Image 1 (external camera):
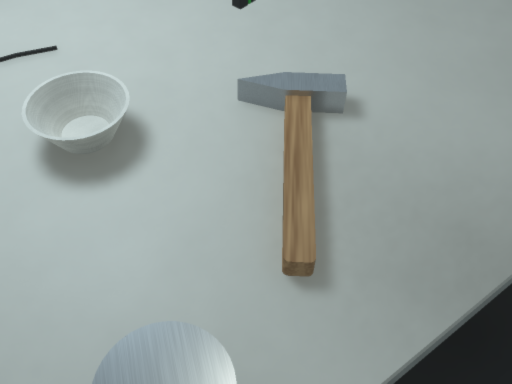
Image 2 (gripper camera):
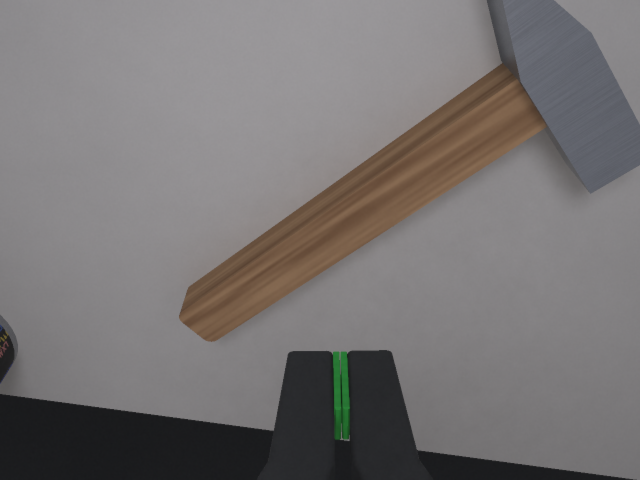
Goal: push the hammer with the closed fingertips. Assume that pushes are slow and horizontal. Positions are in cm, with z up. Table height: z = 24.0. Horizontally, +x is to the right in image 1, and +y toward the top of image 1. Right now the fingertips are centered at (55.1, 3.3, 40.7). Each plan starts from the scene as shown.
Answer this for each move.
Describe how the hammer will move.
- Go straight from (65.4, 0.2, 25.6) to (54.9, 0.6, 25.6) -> It slides, and turns clockwise by about 35° (seen from above).
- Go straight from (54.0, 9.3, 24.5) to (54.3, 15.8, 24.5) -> It slides, and turns clockwise by about 30° (seen from above).
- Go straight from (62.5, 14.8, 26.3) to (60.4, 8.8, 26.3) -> It slides along with almost no turn.
